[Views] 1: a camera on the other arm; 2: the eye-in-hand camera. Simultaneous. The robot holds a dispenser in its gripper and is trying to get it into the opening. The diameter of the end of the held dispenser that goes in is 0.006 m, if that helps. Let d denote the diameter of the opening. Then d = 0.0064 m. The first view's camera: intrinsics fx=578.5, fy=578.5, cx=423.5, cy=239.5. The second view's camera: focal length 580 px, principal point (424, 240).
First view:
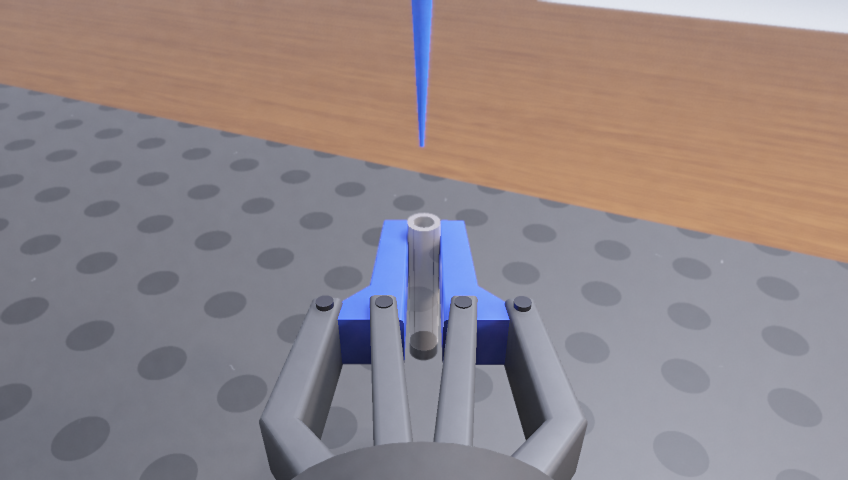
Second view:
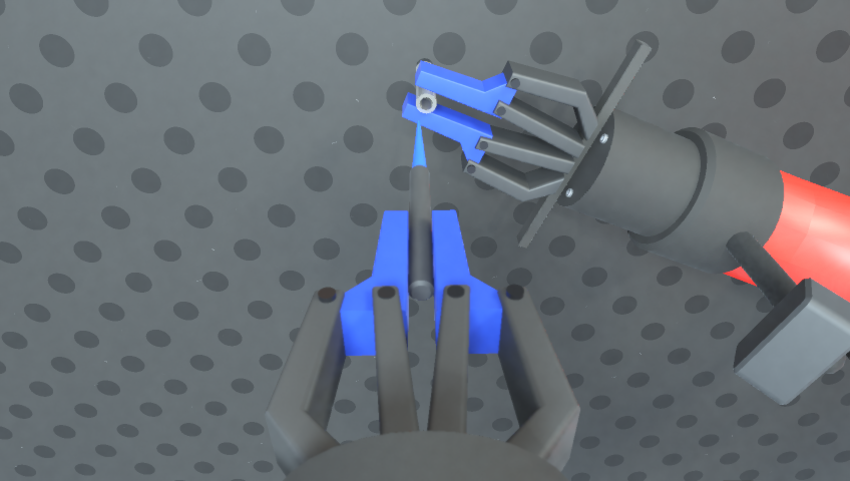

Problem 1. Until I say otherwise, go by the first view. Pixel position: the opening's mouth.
(423, 221)
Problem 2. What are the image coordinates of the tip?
(421, 146)
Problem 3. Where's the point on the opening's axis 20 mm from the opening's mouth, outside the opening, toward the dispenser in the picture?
(424, 162)
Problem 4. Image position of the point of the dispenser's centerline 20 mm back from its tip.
(421, 76)
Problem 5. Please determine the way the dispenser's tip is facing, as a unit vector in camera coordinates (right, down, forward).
[0.00, 0.83, 0.56]
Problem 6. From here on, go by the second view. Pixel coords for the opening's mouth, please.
(426, 103)
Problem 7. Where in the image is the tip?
(418, 121)
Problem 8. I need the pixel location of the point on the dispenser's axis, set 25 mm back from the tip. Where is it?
(419, 146)
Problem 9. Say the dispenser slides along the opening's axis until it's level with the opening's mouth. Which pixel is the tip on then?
(418, 102)
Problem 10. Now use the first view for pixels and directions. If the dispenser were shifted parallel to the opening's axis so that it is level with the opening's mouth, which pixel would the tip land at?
(421, 215)
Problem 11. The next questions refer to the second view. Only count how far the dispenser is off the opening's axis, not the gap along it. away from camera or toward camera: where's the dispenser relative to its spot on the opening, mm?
toward camera, 0.9 mm
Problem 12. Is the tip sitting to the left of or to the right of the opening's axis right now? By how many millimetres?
3.8 mm left
